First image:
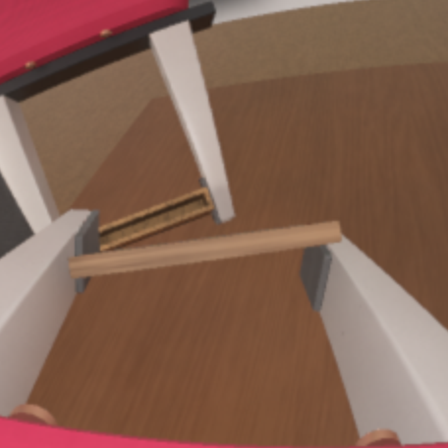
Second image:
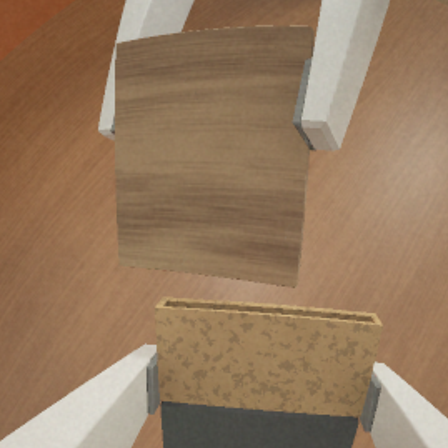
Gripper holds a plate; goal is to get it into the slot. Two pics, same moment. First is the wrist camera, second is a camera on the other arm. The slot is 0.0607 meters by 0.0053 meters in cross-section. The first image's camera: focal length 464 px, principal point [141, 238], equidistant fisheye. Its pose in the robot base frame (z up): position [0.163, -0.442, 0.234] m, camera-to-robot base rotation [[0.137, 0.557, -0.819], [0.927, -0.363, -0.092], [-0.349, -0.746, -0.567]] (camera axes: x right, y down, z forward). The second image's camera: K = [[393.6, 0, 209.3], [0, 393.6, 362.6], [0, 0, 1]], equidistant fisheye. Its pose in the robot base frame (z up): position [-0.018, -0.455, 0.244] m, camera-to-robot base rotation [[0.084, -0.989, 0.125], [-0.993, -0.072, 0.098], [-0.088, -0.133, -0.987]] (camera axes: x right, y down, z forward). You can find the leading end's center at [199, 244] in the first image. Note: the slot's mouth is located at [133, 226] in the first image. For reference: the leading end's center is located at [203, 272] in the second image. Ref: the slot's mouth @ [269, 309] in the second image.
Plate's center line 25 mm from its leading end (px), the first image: [200, 245]
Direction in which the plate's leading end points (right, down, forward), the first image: [0.11, 0.00, 0.99]
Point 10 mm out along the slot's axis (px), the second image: [272, 275]
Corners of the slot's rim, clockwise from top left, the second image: [166, 299], [371, 315], [375, 322], [162, 305]
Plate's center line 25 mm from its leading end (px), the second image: [204, 194]
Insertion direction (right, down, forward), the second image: [-0.01, 0.87, 0.49]
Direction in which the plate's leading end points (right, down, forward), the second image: [-0.02, 0.87, 0.49]
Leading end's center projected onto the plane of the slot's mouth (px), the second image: [202, 287]
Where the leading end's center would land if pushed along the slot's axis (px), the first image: [199, 244]
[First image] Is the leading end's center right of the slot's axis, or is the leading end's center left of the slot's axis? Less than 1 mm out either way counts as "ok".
Right
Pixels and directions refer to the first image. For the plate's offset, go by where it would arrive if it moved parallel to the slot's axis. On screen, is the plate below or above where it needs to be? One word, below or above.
below
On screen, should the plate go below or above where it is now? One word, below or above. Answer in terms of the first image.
above
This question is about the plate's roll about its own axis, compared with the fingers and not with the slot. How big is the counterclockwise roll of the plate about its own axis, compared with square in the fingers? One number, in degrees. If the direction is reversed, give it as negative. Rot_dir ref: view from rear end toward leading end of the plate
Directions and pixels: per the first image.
12
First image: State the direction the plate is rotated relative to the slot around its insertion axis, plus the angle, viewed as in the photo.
clockwise, 13°
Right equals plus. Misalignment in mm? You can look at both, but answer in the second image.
-20 mm
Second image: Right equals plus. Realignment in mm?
20 mm
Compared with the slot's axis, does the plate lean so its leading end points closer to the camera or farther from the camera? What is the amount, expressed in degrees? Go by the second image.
0°
